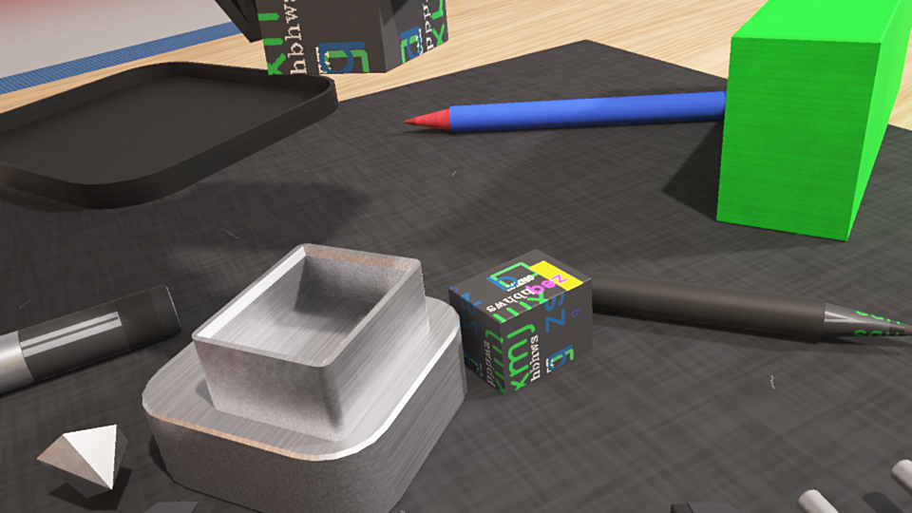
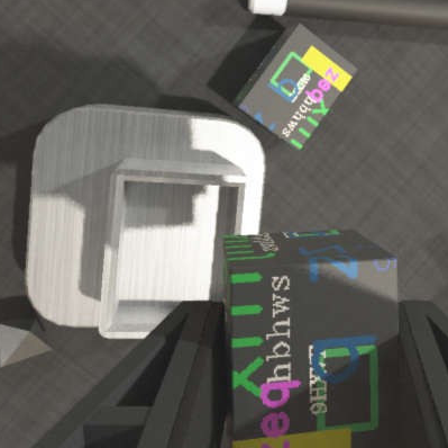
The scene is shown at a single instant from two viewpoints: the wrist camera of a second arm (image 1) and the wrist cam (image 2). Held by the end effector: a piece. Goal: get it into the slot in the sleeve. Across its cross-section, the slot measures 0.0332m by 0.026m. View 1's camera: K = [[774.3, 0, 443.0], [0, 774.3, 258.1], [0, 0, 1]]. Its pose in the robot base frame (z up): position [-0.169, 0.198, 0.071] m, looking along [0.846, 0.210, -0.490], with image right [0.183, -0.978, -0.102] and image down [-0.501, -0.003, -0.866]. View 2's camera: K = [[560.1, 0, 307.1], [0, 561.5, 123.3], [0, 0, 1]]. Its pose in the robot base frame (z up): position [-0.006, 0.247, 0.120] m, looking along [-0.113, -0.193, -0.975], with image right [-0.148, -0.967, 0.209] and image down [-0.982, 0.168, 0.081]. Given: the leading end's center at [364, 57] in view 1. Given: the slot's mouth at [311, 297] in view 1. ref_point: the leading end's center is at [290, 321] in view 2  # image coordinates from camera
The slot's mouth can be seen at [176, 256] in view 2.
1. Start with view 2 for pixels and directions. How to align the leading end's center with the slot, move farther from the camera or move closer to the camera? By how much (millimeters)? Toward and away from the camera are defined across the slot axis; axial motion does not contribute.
Farther, 0.9 mm
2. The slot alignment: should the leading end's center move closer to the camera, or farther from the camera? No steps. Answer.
Farther
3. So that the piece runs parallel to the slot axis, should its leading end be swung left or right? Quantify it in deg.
0°
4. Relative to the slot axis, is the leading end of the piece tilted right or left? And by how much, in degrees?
0°
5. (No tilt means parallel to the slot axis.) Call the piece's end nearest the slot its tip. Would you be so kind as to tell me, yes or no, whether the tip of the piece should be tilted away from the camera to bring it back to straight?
No
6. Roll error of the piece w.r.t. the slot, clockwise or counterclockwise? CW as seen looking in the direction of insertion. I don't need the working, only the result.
Counterclockwise
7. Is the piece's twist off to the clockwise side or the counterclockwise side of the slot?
counterclockwise
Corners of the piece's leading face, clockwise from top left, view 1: [268, 75], [347, 44], [448, 41], [386, 73]
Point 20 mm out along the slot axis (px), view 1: [292, 207]
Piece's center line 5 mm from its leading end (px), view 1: [360, 26]
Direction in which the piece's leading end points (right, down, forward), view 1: [0.09, 0.91, 0.41]
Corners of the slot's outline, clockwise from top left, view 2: [123, 181], [239, 188], [226, 326], [111, 326]
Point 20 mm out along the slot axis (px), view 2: [174, 288]
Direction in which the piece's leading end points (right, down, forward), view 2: [-0.19, 0.01, 0.98]
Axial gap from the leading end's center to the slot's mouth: 47.4 mm
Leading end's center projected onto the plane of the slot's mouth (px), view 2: [254, 236]
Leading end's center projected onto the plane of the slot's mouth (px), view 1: [401, 296]
